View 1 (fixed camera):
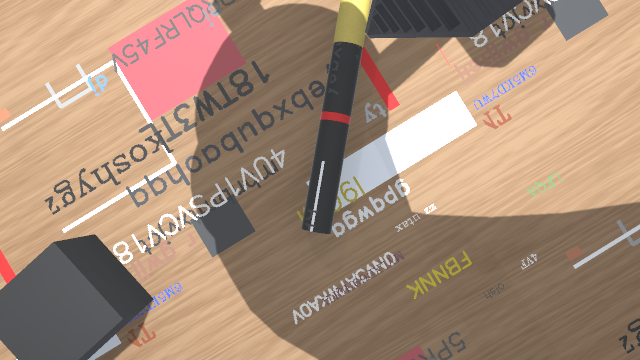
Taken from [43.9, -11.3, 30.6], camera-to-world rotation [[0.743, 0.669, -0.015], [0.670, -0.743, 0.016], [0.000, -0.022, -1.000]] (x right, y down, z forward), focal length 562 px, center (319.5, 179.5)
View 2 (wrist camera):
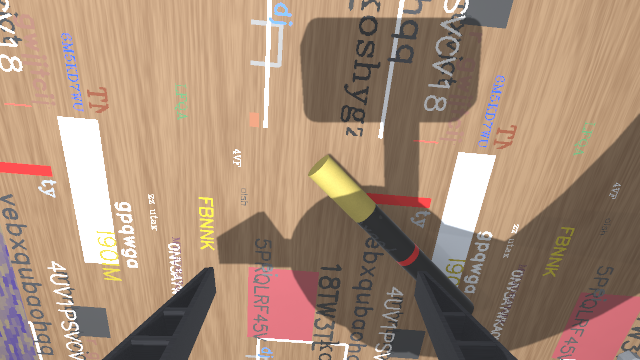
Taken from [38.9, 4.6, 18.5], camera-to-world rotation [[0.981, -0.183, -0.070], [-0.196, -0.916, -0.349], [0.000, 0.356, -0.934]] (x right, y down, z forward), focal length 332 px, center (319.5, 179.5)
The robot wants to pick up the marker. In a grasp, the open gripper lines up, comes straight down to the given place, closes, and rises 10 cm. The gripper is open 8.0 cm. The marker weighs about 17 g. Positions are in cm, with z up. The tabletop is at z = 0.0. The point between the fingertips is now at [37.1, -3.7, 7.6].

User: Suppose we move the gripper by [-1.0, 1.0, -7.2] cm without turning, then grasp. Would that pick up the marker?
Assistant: No.

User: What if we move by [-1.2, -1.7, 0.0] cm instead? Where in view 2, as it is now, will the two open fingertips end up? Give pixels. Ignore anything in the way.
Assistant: [199, 318] and [390, 321]

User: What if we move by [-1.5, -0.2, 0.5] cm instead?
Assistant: [175, 298] and [380, 301]

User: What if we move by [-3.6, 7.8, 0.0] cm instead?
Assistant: [34, 100] and [282, 105]
